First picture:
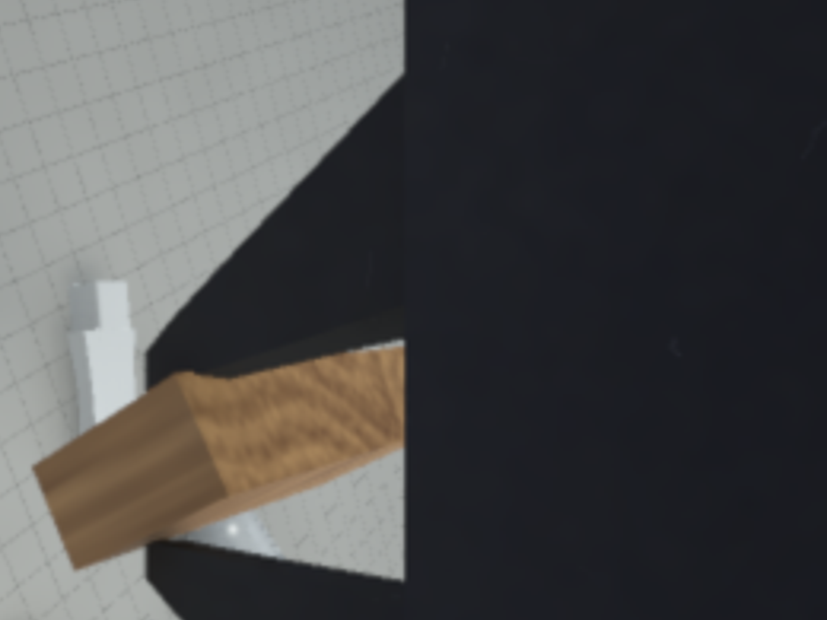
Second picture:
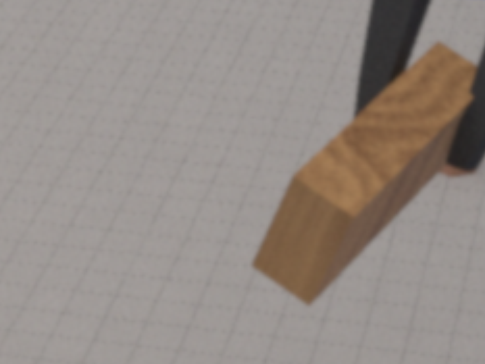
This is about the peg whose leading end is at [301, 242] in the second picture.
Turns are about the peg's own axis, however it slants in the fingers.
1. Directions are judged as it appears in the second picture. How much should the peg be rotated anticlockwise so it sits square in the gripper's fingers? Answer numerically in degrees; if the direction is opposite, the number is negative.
23
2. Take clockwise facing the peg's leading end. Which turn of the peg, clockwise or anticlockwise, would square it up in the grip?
Anticlockwise
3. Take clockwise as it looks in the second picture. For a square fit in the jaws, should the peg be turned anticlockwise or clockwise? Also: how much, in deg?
Anticlockwise, 23°
